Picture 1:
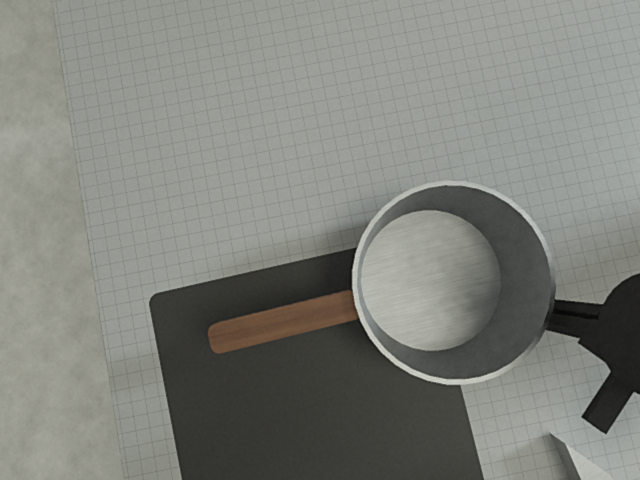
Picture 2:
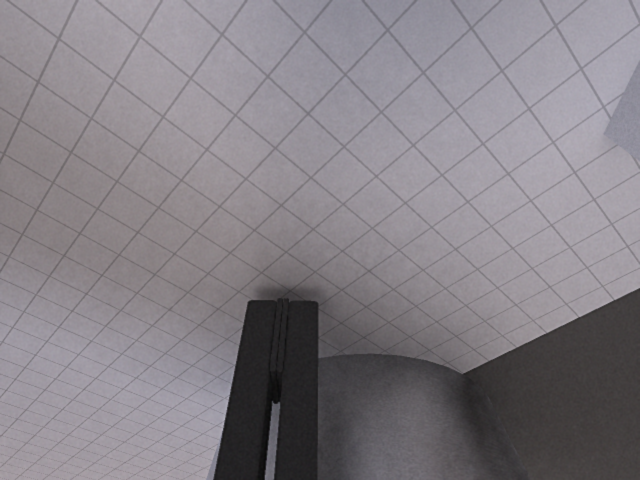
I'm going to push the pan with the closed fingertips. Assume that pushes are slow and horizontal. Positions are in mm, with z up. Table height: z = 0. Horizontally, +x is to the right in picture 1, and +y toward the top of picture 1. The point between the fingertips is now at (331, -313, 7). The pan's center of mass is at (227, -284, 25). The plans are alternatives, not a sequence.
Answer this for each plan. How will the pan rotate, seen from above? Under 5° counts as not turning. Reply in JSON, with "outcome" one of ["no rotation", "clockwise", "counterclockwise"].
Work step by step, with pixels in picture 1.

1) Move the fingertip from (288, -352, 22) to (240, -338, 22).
Center of mass: (430, 281)
Path: (505, 362) to (447, 345)
Looking along the push, its line passes 48 mm left of the center of mass.
Pushing on the left turns it clockwise.
Answer: {"outcome": "clockwise"}

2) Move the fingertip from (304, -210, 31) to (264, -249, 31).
Center of mass: (430, 281)
Path: (522, 193) to (476, 238)
The line of the push goes through the center of mass.
That leaves almost no lever to turn it.
Answer: {"outcome": "no rotation"}

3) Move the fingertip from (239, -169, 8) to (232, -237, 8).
Center of mass: (430, 281)
Path: (435, 153) to (429, 228)
The line of the push goes through the center of mass.
That leaves almost no lever to turn it.
Answer: {"outcome": "no rotation"}

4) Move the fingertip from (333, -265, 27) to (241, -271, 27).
Center of mass: (430, 281)
Path: (556, 258) to (447, 266)
Looking along the push, its line passes 12 mm right of the center of mass.
Pushing on the right turns it counterclockwise.
Answer: {"outcome": "counterclockwise"}

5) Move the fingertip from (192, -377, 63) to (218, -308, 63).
Center of mass: (430, 281)
Path: (400, 409) to (433, 314)
The line of the push goes through the center of mass.
That leaves almost no lever to turn it.
Answer: {"outcome": "no rotation"}
